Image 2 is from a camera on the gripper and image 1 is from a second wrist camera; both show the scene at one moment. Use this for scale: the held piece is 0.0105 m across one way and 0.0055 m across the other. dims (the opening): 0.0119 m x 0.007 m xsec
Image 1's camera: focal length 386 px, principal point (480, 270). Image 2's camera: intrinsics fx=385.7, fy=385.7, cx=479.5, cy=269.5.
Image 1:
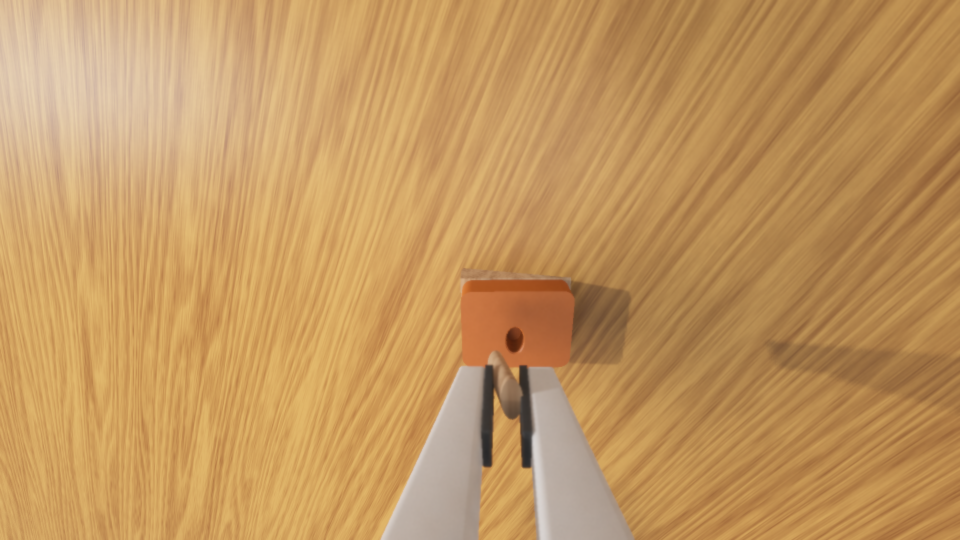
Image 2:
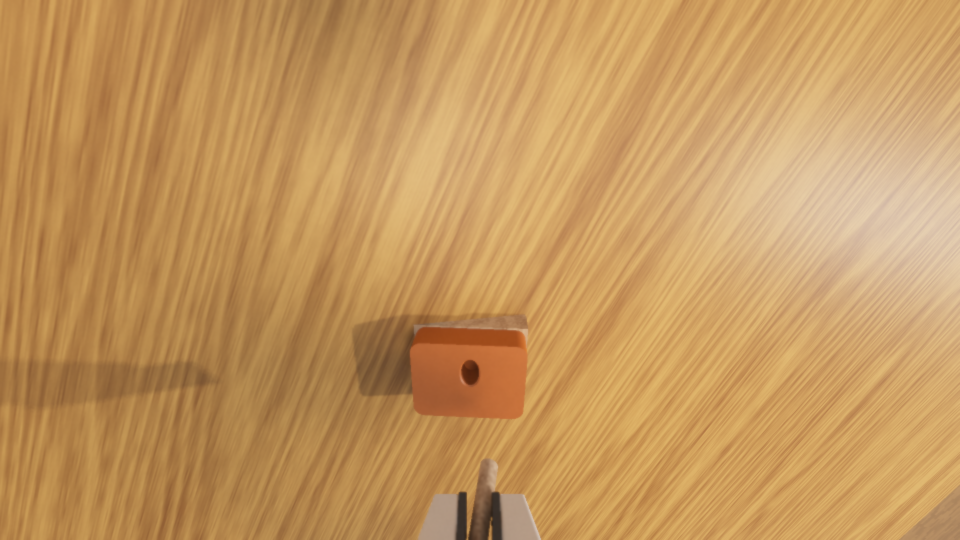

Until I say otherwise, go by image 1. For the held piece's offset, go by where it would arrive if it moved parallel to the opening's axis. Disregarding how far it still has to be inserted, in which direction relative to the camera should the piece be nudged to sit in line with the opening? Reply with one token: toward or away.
away
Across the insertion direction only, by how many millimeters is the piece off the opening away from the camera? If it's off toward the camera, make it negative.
-11.0 mm
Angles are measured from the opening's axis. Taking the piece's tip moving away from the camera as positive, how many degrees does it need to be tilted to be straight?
-17°
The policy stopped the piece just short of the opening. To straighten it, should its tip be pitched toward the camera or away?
Its tip should be pitched toward the camera.
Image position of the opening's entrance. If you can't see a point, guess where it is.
(515, 340)
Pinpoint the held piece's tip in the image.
(496, 366)
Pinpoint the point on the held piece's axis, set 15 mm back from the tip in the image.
(504, 383)
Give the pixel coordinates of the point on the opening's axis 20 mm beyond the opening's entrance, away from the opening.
(518, 371)
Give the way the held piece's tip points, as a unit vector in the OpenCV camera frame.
[-0.11, -0.07, 0.99]
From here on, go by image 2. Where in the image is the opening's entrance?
(469, 373)
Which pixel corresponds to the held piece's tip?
(489, 465)
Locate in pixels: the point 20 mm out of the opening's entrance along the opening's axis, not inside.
(465, 412)
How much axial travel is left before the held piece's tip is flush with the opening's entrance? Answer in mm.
31.4 mm
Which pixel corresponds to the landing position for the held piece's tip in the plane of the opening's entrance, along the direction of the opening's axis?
(490, 396)
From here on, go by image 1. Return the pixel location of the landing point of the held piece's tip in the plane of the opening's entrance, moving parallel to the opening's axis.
(494, 318)
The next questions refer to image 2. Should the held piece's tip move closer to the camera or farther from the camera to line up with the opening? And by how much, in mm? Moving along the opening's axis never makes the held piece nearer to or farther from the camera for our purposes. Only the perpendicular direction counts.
10.1 mm closer
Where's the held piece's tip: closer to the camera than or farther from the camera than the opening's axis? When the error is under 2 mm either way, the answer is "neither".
farther
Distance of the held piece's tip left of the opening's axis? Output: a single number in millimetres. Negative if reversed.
-8.6
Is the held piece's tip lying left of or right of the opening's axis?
right
